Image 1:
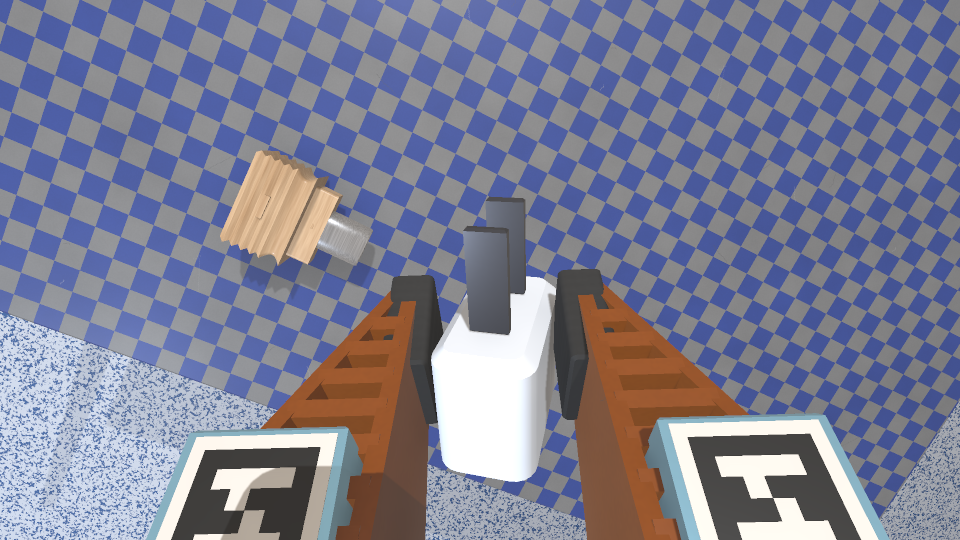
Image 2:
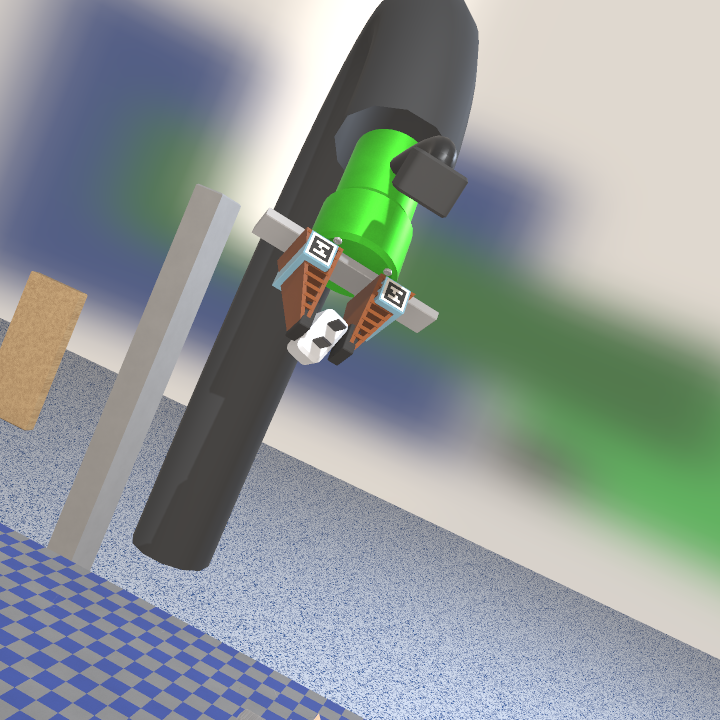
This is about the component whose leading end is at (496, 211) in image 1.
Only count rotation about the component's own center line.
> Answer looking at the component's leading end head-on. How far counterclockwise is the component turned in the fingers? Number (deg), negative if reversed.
-14
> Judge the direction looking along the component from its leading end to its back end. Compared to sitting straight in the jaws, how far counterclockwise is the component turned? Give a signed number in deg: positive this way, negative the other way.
-14
